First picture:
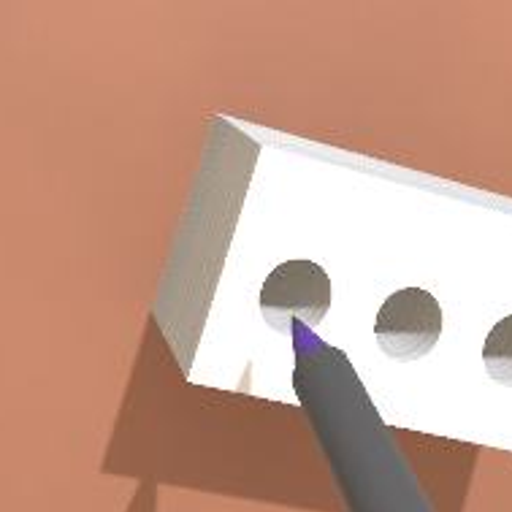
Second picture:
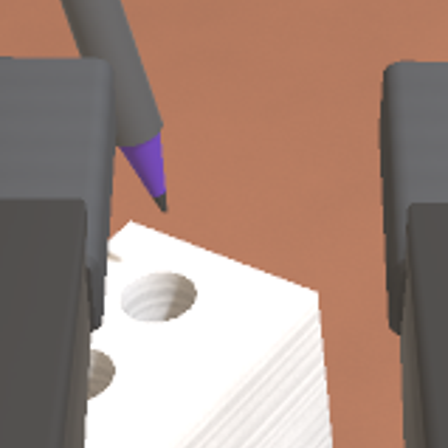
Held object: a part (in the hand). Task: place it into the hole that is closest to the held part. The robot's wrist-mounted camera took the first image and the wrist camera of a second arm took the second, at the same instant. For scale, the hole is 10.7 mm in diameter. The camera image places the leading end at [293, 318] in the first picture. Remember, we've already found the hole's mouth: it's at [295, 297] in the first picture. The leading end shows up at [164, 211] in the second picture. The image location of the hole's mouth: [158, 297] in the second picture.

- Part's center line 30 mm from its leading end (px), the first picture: [365, 461]
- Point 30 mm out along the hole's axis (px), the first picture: [366, 373]
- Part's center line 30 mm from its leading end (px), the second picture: [98, 23]
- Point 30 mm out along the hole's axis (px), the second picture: [131, 118]
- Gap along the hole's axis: 0.0120 m
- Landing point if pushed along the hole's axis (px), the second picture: [174, 280]
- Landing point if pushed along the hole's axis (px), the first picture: [270, 291]
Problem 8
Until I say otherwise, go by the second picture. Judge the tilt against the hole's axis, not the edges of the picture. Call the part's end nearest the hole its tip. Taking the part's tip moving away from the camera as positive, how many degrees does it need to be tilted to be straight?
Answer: 5°
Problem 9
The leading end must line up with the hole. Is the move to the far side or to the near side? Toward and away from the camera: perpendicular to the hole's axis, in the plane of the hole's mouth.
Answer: Near side
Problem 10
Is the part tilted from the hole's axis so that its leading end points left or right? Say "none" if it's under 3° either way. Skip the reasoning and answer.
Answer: Right
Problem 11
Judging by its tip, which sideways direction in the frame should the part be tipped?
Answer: Left
